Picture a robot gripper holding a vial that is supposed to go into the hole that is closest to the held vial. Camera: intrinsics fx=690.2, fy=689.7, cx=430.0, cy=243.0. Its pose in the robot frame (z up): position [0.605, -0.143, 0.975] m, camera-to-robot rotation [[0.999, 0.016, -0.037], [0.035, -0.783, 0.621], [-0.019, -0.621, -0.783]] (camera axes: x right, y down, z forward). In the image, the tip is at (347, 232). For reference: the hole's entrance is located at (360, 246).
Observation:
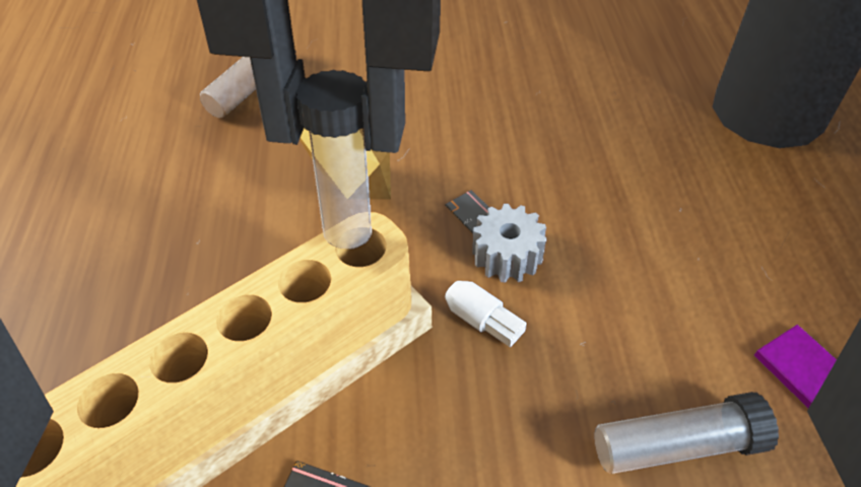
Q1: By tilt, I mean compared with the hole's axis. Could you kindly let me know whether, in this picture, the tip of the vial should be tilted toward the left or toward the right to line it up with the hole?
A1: The tip should be tilted toward the right.
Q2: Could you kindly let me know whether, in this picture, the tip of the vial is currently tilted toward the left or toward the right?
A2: The tip is tilted toward the left.
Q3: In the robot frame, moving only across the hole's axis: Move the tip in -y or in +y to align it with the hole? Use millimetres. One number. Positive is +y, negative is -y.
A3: -0.4
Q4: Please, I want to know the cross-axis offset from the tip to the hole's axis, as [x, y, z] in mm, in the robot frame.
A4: [4.5, -0.4, 0.0]
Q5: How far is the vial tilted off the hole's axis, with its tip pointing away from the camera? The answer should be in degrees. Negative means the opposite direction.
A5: -4
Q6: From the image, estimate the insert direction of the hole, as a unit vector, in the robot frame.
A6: [0.00, 0.00, -1.00]
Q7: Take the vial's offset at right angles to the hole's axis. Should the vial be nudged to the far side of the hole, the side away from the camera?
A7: No
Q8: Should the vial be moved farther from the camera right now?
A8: No
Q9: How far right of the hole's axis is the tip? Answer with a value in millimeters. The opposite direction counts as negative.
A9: -4.3
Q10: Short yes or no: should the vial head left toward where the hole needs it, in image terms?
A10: No
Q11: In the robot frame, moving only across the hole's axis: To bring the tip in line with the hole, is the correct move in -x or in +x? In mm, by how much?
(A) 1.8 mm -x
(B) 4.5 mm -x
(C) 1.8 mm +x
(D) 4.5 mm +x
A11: D
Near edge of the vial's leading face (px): (350, 248)
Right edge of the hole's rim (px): (386, 242)
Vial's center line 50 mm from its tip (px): (336, 132)
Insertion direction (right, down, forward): [0.02, 0.62, 0.78]
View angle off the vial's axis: 44°
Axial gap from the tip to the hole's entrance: 8.3 mm
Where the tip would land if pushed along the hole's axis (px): (350, 245)
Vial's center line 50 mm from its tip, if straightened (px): (331, 140)
